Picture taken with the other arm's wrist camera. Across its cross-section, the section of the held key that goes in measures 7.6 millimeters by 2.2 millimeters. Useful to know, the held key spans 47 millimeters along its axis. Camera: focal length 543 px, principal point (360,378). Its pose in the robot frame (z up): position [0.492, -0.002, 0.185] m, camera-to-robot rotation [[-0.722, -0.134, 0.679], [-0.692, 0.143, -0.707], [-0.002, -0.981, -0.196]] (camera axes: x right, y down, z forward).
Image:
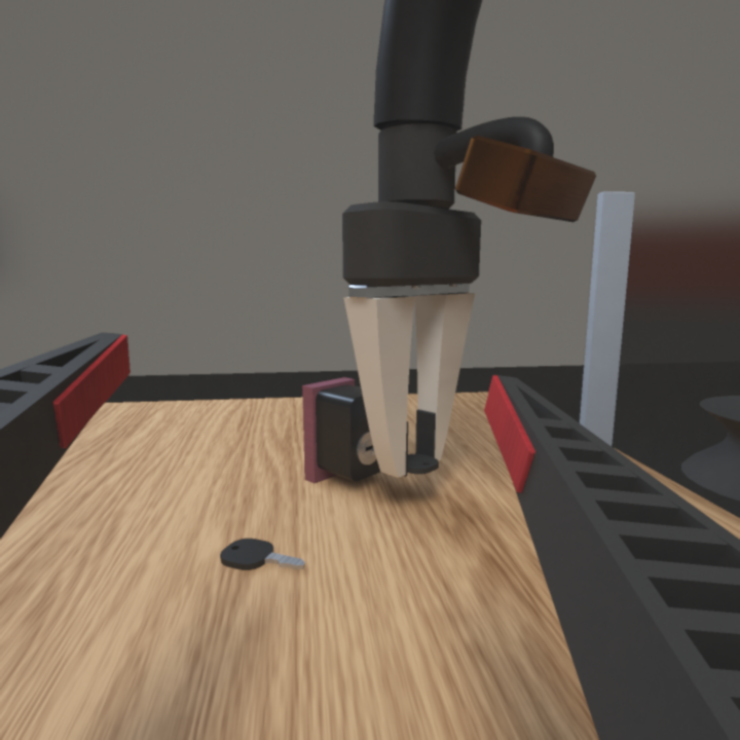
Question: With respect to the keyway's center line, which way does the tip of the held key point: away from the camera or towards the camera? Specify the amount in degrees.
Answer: 0°
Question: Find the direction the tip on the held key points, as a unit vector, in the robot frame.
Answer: [1.00, 0.00, 0.00]
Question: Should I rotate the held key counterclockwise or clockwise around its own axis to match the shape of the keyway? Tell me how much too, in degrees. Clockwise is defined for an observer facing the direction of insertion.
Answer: Can't tell exactly from this view: somewhere between 28° clockwise and 4° counterclockwise. I'd look again from closer, or from another side.
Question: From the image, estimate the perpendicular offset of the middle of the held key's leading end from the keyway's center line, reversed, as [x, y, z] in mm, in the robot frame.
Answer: [0.0, -0.3, 0.8]
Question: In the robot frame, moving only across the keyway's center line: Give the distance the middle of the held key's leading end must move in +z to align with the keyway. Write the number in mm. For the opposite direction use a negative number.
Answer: 1
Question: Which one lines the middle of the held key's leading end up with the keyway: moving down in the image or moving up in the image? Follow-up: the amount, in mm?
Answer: 1 mm up
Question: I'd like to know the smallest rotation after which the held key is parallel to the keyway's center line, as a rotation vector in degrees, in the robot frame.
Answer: [0, 0, 0]
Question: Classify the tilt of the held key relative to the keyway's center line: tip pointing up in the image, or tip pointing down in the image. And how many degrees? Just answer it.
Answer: 0°
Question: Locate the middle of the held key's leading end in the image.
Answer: (372,450)
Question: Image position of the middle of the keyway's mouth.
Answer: (369,448)
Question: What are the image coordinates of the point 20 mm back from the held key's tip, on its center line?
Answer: (396,457)
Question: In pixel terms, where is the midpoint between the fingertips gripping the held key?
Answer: (411,467)
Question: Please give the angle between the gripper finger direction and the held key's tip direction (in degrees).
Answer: 90
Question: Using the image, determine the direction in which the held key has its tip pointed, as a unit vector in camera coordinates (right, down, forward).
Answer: [-0.72, -0.13, 0.68]
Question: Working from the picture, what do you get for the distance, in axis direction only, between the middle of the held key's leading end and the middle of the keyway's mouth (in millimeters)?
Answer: 3
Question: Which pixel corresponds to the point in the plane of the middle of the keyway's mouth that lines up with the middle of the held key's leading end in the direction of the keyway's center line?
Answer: (369,449)
